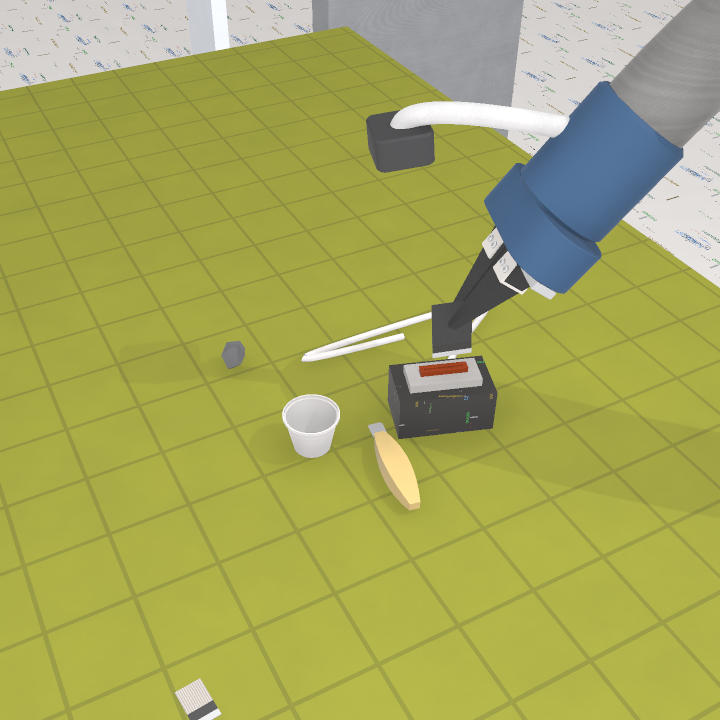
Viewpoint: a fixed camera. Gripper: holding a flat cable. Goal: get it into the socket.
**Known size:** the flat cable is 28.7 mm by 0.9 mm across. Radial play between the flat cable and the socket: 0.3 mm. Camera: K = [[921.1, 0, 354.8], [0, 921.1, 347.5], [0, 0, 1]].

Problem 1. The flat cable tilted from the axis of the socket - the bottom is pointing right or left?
right

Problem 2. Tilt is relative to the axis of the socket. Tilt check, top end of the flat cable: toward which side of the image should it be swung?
Right

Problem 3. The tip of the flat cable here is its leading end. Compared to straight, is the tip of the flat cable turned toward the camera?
Yes

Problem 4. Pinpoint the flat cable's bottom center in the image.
(452, 354)

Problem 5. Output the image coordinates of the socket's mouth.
(443, 367)

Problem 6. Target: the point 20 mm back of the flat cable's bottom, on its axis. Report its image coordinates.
(451, 331)

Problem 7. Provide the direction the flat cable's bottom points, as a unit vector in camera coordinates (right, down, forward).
[0.06, 0.82, 0.57]

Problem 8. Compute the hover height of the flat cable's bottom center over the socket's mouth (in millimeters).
12.6

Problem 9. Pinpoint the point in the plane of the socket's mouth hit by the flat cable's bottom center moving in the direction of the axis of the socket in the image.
(450, 368)

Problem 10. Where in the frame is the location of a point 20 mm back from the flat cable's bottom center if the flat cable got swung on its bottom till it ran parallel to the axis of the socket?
(454, 333)

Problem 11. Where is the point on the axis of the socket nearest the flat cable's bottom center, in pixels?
(444, 353)

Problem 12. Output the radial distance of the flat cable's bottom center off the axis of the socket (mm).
5.3
